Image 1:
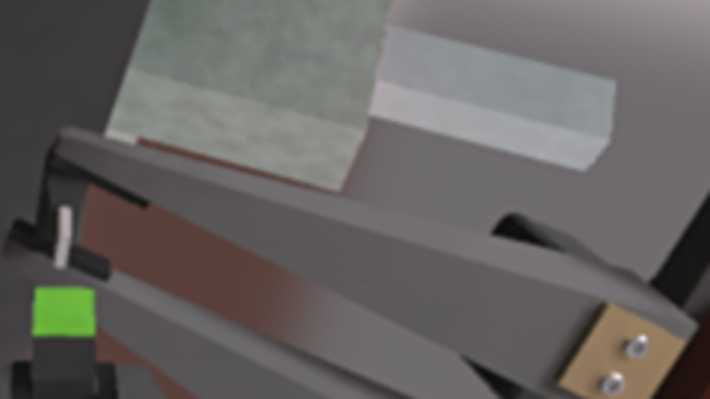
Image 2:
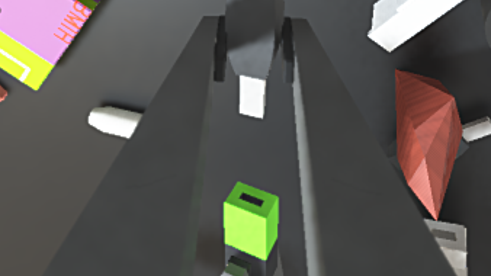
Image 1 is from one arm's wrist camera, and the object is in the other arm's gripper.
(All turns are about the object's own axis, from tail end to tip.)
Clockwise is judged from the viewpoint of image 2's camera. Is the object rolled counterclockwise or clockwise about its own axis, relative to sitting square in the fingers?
clockwise
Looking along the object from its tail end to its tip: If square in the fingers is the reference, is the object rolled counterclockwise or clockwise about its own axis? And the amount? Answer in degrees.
clockwise, 17°
